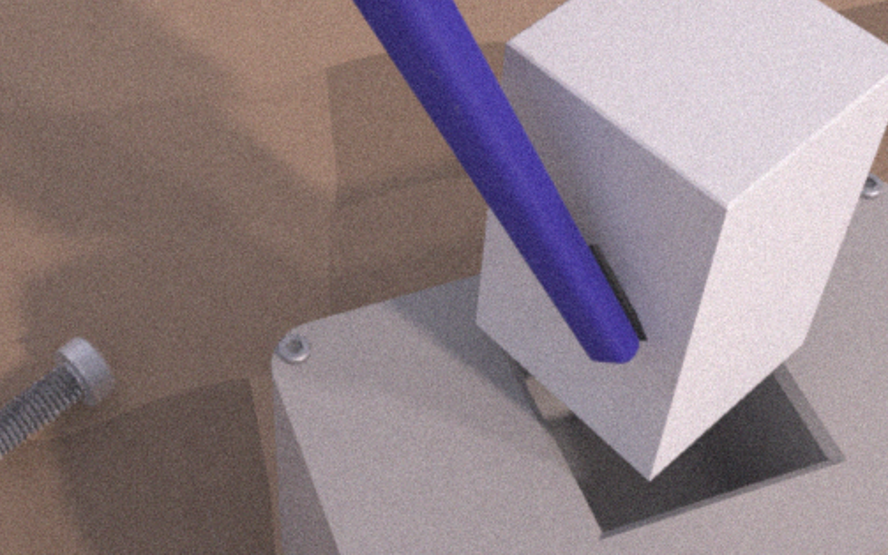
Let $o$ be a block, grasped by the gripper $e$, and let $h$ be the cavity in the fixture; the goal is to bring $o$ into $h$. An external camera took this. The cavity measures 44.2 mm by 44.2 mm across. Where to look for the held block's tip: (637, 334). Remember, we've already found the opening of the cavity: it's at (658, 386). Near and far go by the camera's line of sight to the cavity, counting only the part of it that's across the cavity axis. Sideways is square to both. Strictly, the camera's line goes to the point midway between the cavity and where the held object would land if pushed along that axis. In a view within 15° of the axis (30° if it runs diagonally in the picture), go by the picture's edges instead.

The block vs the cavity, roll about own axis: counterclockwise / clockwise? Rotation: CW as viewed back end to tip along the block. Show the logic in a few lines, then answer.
Across its tip, its midline runs from (555, 265) to (725, 409)
Matched to the cavity, that would run from (588, 248) to (690, 429)
So it's rolled about 22° counterclockwise
Answer: counterclockwise
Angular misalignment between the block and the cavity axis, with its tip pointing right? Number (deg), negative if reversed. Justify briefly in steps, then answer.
Tip at (637, 334)
50 mm back along its center line: (679, 162)
If it were straight, that would be at (677, 154)
The difference has a component of 3.2 px right
At about 6.47 px/mm, that's 3.2 / 6.47 = 0.5 mm
Its back end leans asin(0.5 / 50) = 1° that way, so its tip points left
Answer: -1
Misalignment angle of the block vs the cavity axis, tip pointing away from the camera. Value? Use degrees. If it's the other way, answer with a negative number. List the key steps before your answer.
If it were straight, the block would be seen about 36° from end-on
It's seen about 34° from end-on
Its back end leans 36 - 34 = 2° closer to the camera, so its tip points farther from the camera
Answer: 2
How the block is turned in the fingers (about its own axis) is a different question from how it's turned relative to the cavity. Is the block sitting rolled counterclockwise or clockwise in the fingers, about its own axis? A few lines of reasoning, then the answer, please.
Across its tip, its midline runs from (555, 265) to (725, 409)
Square in the fingers, that would run from (537, 284) to (742, 388)
So it's rolled about 16° clockwise
Answer: clockwise
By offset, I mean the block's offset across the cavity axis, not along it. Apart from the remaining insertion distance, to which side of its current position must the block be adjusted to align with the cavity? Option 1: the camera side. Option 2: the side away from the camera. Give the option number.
1
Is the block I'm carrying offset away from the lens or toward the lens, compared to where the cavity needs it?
It's offset away from the lens.
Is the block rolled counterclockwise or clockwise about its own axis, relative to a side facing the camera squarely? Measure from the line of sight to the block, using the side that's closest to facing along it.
clockwise
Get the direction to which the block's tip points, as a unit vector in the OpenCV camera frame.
[0.04, 0.69, 0.72]
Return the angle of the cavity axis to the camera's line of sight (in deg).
35
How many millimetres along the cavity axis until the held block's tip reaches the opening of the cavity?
8.2 mm
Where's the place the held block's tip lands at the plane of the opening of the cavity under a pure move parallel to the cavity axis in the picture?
(631, 360)
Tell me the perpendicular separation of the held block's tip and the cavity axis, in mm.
7.1
